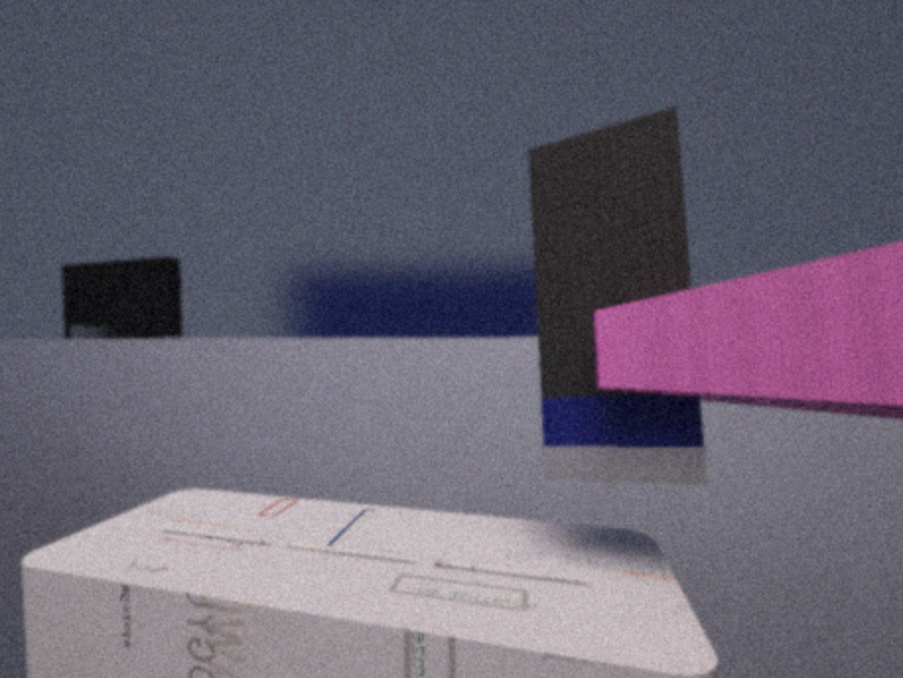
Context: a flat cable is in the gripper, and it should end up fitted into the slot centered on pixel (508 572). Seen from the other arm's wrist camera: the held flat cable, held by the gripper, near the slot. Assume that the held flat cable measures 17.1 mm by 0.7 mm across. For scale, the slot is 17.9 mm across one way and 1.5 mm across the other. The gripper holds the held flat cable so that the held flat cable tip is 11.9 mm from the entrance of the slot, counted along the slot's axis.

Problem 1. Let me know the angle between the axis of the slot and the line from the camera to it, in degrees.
66°
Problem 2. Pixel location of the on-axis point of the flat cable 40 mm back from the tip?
(599, 152)
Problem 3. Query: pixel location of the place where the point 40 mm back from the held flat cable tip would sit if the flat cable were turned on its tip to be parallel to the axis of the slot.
(628, 126)
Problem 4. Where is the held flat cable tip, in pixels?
(620, 481)
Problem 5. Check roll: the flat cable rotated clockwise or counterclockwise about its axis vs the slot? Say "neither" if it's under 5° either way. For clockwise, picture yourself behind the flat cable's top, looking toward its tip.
Clockwise
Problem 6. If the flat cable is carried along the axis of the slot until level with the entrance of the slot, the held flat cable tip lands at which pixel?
(618, 581)
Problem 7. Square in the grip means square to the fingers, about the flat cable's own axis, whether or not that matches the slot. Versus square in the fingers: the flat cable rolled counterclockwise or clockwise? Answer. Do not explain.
Clockwise
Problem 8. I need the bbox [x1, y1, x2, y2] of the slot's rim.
[435, 561, 588, 585]
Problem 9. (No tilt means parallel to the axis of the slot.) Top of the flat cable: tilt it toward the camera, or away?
Toward
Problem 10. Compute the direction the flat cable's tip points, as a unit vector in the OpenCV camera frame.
[0.02, 0.99, -0.10]
